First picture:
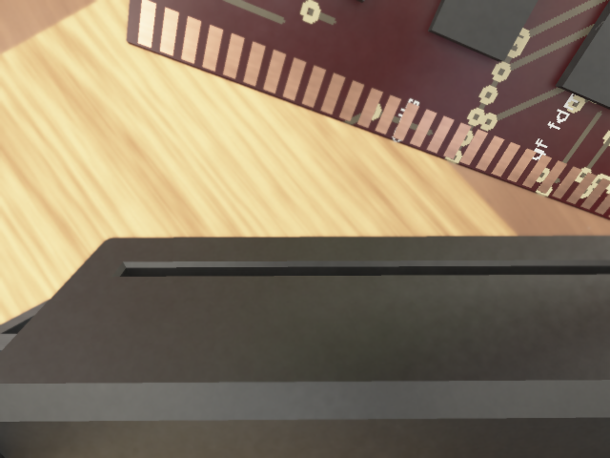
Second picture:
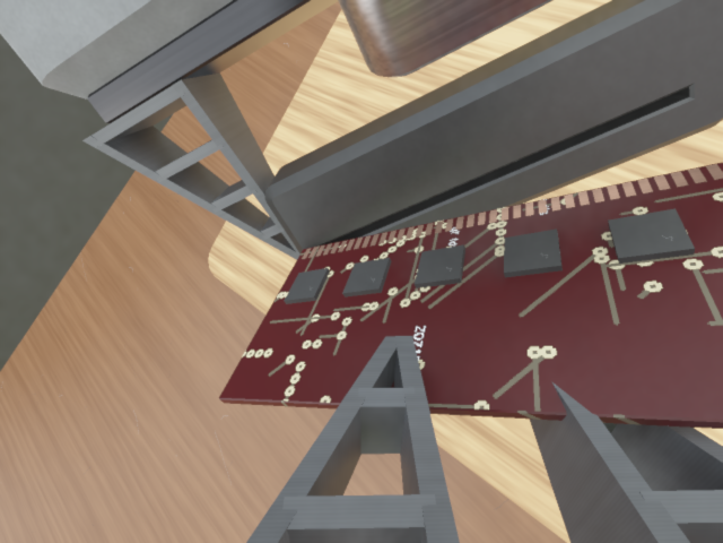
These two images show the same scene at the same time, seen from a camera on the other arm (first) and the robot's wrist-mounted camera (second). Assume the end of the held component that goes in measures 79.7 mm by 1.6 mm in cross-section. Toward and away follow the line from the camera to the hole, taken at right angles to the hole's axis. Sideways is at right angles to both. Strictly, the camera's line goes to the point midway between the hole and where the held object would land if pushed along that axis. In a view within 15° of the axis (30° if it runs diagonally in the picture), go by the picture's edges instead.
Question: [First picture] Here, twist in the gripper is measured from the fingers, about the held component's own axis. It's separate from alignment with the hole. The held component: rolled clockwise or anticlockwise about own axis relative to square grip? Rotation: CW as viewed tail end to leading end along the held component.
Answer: anticlockwise
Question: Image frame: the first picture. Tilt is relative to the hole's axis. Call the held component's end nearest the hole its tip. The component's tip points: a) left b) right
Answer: a
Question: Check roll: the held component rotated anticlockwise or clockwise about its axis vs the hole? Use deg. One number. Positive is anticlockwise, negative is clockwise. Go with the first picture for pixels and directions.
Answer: -1
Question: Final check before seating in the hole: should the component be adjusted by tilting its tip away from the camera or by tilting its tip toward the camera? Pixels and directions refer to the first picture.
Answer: It should be adjusted by tilting its tip 14° away from the camera.
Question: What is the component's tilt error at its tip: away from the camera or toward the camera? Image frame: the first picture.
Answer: The tip is off by 14° toward the camera.
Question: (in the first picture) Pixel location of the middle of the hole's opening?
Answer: (416, 267)
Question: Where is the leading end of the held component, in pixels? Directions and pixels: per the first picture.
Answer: (491, 176)
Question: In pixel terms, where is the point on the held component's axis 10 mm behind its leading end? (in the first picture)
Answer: (548, 85)
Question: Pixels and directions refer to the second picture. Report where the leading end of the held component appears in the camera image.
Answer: (471, 217)
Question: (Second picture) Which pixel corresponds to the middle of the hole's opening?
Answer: (484, 181)
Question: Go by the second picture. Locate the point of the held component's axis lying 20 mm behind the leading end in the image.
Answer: (462, 295)
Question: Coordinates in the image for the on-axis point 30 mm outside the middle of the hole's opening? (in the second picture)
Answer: (537, 250)
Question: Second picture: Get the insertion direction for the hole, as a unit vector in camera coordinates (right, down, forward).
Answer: [0.01, -0.54, 0.84]
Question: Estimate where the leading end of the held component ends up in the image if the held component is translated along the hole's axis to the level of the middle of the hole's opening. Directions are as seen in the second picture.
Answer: (457, 191)
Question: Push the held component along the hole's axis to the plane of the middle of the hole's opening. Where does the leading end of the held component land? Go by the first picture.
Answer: (460, 269)
